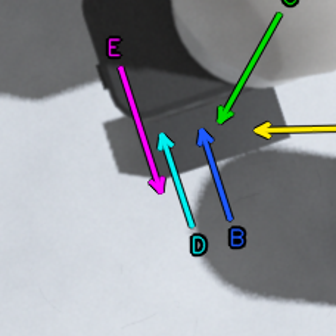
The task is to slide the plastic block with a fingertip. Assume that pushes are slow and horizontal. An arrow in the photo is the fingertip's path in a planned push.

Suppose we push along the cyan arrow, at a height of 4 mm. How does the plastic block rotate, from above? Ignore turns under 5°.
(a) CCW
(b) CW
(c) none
b
